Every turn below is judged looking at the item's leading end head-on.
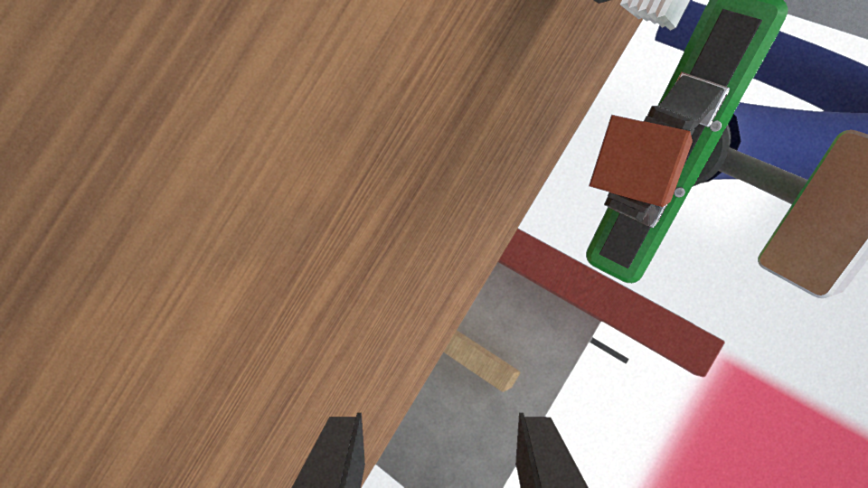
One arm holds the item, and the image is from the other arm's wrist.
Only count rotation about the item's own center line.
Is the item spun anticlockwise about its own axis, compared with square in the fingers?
Yes
